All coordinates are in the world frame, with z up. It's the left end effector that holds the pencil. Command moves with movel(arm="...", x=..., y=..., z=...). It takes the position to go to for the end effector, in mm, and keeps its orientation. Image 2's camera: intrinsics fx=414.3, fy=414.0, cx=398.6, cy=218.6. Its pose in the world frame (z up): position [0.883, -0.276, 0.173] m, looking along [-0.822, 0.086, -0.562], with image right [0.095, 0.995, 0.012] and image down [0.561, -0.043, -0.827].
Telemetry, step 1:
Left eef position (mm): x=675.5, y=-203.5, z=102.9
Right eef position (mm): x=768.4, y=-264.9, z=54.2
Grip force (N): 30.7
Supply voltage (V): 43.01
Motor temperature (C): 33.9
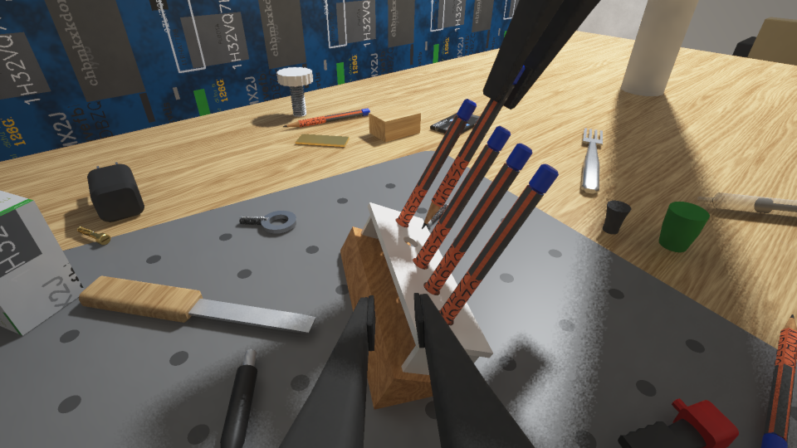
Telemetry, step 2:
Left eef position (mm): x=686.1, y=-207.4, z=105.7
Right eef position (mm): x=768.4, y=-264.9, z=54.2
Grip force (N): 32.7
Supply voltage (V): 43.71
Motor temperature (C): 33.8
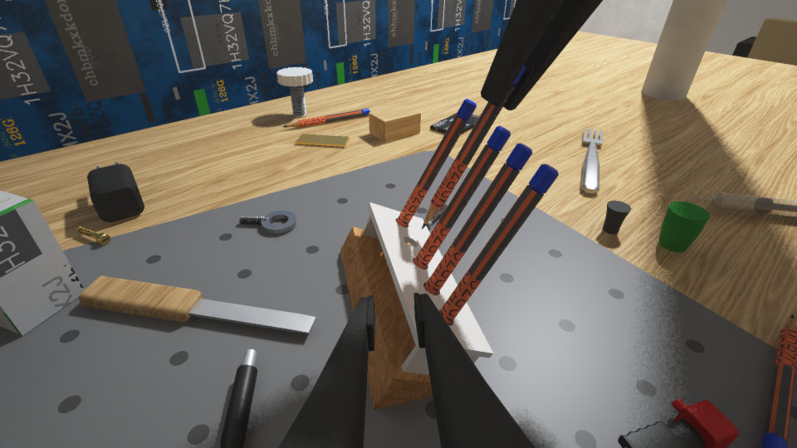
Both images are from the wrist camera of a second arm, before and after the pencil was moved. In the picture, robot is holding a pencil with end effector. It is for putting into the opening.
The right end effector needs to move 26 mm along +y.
movel(arm="right", x=768.4, y=-238.9, z=54.2)
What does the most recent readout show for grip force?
32.7 N
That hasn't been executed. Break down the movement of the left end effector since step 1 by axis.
x=10.6, y=-3.9, z=2.8
